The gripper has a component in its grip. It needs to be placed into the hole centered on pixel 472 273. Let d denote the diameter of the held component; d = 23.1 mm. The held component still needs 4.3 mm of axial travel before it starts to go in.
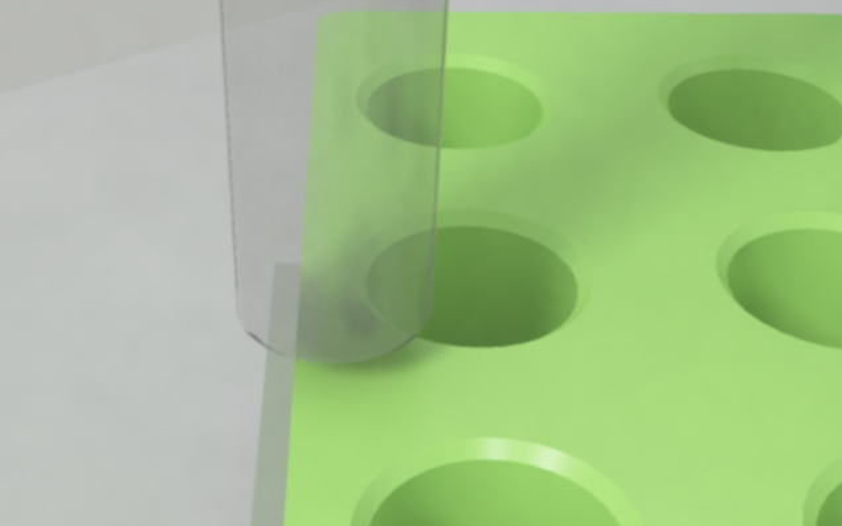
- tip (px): [333, 308]
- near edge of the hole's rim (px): [474, 339]
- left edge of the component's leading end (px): [245, 304]
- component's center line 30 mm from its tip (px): [333, 76]
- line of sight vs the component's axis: 53°
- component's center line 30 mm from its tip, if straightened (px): [332, 75]
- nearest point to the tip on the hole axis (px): [474, 245]
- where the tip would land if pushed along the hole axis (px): [333, 337]
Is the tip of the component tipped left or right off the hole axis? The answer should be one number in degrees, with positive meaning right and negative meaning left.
0
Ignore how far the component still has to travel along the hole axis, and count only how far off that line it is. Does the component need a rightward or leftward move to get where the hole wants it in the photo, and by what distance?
Rightward, 16.8 mm
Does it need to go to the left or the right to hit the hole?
right
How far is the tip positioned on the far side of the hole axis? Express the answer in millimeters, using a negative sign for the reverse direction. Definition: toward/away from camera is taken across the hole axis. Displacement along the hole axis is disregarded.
-14.0
